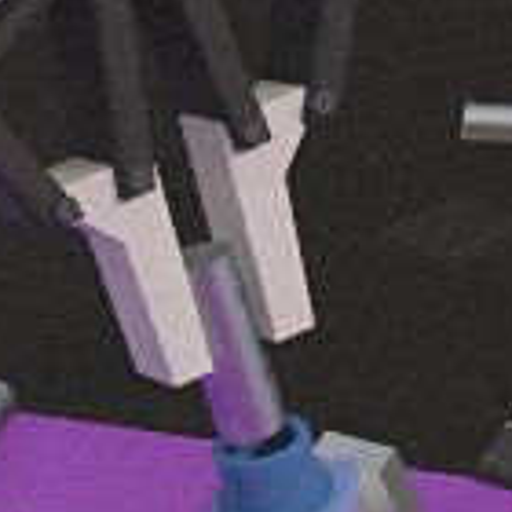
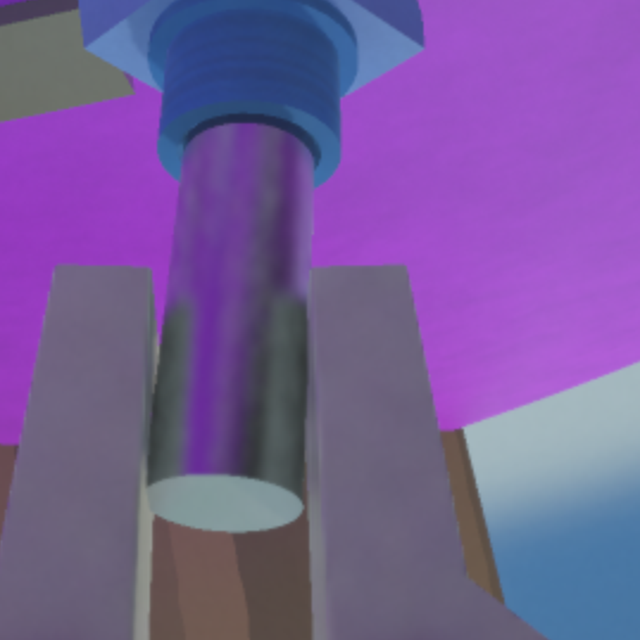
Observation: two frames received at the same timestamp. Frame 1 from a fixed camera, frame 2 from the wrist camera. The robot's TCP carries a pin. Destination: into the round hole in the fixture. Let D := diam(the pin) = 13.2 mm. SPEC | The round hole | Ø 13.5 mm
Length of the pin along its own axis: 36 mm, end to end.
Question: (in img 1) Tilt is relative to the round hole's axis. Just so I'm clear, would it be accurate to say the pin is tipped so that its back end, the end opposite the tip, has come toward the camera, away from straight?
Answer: No

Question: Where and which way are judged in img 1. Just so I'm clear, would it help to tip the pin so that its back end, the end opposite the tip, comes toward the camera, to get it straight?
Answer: Yes

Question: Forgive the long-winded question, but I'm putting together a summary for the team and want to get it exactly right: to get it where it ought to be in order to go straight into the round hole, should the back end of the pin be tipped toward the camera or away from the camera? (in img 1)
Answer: Toward

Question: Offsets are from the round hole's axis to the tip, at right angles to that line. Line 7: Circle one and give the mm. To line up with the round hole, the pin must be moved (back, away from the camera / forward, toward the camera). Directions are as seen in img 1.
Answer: Forward, toward the camera, 1.3 mm

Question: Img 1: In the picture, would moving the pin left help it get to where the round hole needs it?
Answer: No

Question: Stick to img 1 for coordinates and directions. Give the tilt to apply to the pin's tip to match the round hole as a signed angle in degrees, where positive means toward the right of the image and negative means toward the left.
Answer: -3.0°

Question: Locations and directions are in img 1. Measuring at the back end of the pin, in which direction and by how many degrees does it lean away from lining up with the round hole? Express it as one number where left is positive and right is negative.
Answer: +3.0°

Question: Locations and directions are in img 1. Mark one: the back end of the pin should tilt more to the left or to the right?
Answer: right
